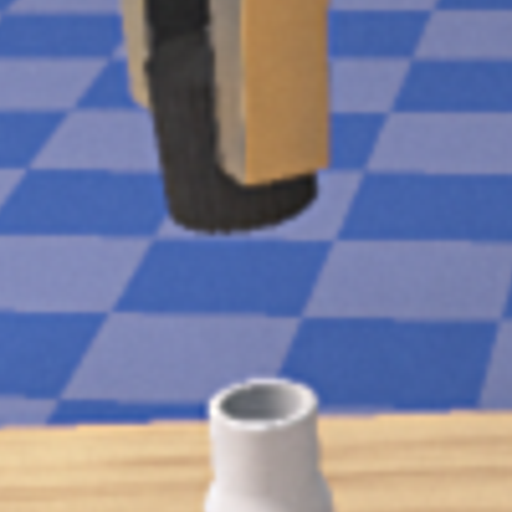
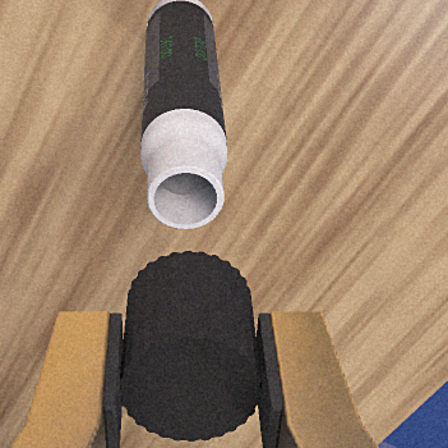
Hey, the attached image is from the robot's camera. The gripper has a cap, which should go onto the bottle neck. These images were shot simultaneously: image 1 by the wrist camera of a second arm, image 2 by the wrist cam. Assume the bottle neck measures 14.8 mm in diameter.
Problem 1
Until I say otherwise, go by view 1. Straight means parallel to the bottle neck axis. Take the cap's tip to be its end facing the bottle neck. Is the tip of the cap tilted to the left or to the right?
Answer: The tip is tilted to the right.
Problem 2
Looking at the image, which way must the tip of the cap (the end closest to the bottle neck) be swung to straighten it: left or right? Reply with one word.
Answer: left
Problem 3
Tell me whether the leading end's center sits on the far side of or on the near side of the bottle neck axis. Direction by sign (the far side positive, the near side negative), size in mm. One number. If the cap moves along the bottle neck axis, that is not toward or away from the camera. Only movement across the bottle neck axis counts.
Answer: -0.2
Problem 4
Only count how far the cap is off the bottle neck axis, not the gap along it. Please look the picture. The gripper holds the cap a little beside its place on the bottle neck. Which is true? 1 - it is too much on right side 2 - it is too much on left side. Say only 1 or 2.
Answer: 2
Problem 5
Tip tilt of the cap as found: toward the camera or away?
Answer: As found, the tip is tilted 3° away from the camera.
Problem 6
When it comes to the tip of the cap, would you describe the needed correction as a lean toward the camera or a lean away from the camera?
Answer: Toward
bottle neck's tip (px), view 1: [262, 403]
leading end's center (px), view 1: [243, 200]
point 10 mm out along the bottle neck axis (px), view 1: [258, 336]
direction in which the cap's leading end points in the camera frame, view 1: [0.14, 0.83, 0.55]
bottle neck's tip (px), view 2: [185, 199]
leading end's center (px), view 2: [189, 302]
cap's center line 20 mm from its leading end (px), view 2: [190, 390]
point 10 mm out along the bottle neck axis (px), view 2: [186, 231]
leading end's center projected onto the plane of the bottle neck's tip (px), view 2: [185, 196]
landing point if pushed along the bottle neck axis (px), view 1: [257, 404]
